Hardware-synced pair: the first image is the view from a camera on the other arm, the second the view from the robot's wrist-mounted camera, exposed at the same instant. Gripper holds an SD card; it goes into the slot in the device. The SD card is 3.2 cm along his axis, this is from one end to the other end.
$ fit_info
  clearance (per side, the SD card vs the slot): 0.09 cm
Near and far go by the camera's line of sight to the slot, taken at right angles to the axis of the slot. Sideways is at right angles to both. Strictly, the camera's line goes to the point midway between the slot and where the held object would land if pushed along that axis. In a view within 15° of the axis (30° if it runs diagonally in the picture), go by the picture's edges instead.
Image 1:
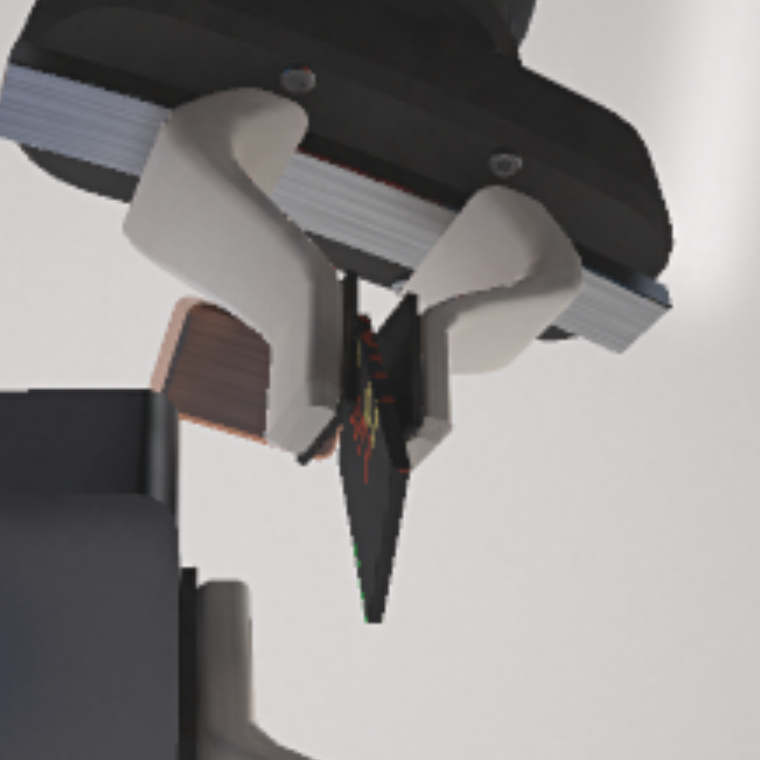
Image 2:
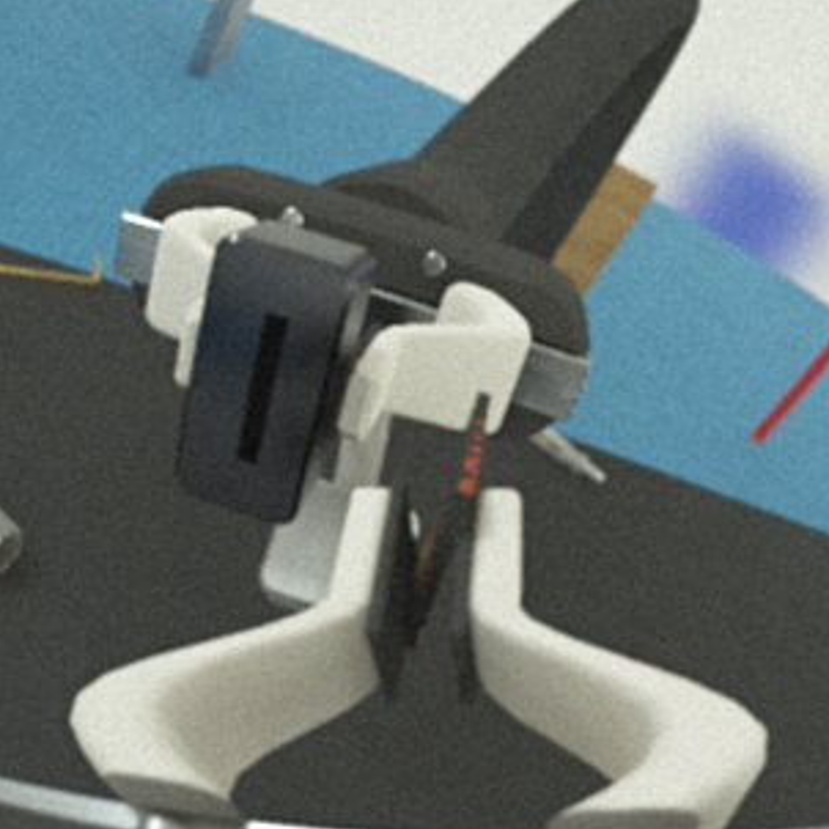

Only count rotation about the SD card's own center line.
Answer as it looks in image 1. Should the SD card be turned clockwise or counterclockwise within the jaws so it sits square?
Clockwise
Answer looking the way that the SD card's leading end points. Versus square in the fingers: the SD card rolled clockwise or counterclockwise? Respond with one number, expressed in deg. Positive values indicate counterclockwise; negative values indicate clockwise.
-20
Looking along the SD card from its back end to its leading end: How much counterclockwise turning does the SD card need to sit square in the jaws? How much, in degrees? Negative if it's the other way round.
20
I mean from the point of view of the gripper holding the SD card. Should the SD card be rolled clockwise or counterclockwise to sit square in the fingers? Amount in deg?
Counterclockwise, 20°
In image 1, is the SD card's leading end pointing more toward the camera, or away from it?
Toward
